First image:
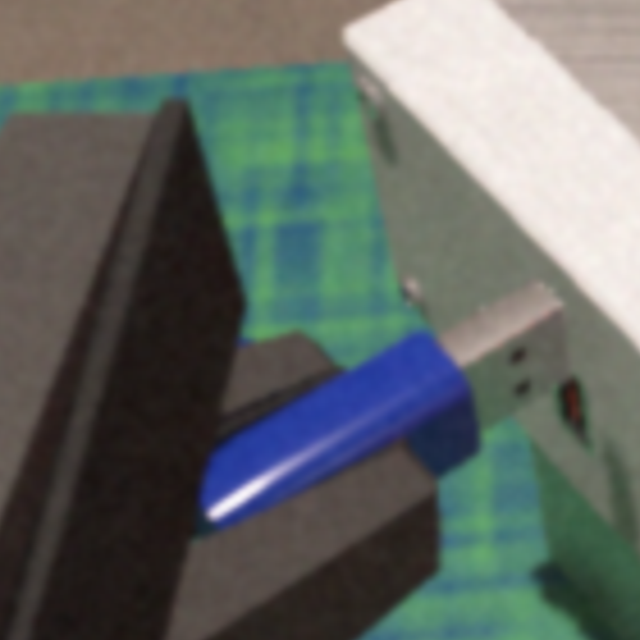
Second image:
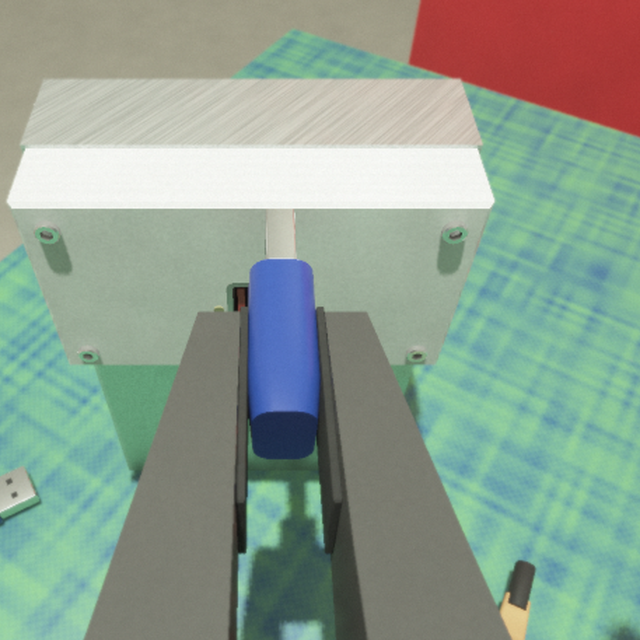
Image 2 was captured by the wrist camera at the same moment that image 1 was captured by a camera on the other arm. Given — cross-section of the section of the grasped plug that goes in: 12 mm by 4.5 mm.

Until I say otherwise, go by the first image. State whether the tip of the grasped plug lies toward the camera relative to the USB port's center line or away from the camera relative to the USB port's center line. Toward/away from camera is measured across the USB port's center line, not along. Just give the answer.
toward

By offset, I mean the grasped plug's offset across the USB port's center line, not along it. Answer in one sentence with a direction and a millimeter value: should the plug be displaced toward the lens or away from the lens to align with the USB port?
It should be displaced 22.1 mm away from the lens.

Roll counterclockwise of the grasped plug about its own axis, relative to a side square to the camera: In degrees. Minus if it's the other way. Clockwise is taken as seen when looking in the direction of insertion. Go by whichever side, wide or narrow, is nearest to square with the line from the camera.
34

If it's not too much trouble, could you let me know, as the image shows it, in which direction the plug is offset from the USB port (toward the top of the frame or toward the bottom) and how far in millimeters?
Toward the top of the frame, 7.4 mm

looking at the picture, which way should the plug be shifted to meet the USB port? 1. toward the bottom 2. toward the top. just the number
1
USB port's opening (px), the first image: (571, 402)
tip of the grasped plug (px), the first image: (555, 328)
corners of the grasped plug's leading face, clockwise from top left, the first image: (536, 276), (563, 304), (573, 378), (546, 350)
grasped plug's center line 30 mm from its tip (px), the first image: (289, 489)
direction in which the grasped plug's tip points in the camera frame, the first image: [0.77, -0.49, 0.41]
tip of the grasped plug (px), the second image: (279, 236)
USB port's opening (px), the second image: (246, 309)
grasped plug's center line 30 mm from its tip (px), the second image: (282, 385)
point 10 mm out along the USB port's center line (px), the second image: (245, 349)
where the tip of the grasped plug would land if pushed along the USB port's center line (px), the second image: (278, 219)
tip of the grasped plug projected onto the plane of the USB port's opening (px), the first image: (588, 307)
